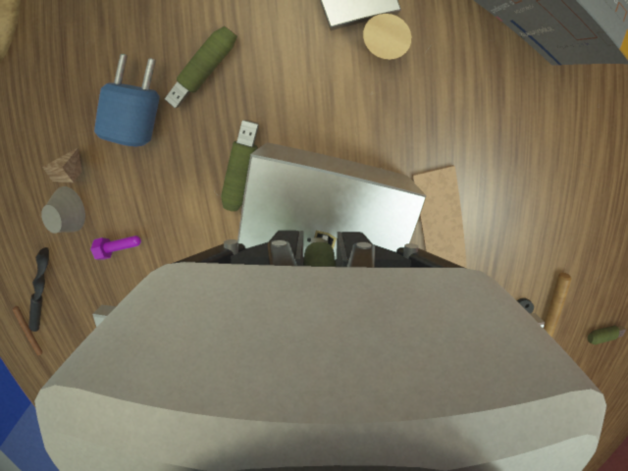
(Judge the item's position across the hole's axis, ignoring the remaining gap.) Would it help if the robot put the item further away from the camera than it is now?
No
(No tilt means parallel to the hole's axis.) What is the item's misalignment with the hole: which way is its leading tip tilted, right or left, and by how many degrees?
Left, 1.8 degrees
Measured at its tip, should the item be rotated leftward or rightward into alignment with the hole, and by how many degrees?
Rightward, 1.8°
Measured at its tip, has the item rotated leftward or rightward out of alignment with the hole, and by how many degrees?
Leftward, 1.8°
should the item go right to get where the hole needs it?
yes
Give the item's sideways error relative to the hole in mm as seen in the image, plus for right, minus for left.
-2.0 mm
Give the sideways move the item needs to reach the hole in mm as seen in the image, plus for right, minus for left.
+2.0 mm
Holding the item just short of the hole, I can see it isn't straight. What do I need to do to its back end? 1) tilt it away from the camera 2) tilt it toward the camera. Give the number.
1
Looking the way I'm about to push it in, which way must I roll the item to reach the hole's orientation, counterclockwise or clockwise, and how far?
Clockwise, 11.5°.
